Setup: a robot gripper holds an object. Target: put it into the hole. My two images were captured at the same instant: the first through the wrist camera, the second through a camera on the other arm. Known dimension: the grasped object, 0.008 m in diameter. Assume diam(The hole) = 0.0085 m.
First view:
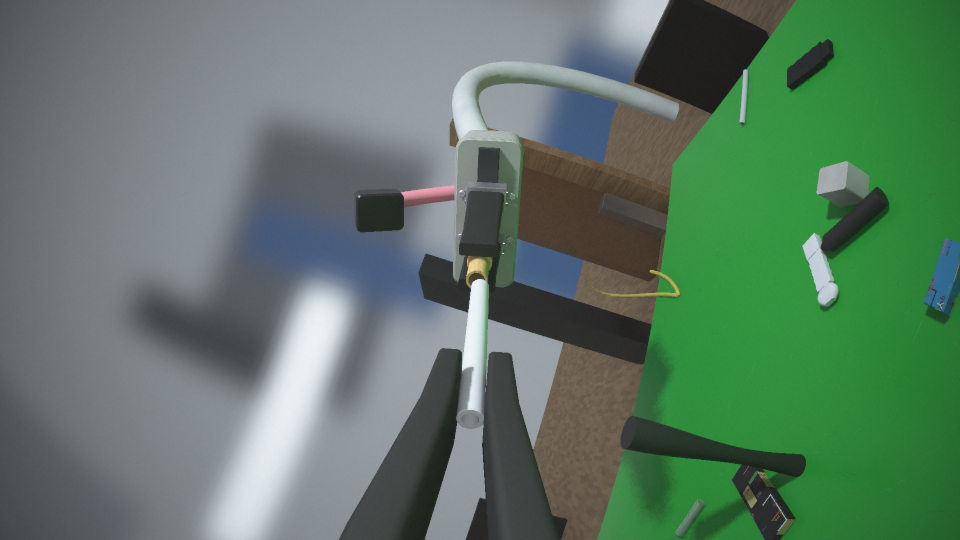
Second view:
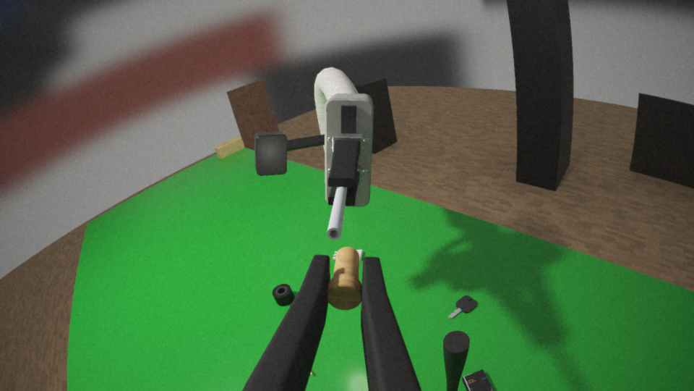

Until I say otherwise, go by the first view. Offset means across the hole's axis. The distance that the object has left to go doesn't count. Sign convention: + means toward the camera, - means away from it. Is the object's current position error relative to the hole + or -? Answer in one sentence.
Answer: The error is +.

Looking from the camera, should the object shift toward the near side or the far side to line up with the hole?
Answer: Far side

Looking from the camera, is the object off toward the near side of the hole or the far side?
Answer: Near side

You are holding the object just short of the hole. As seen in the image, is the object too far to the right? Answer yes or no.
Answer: Yes

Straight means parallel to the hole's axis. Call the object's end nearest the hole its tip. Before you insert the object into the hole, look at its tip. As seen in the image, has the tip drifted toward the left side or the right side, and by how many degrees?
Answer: The left side, 2 degrees

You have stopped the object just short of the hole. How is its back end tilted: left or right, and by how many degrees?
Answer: Right, 2°
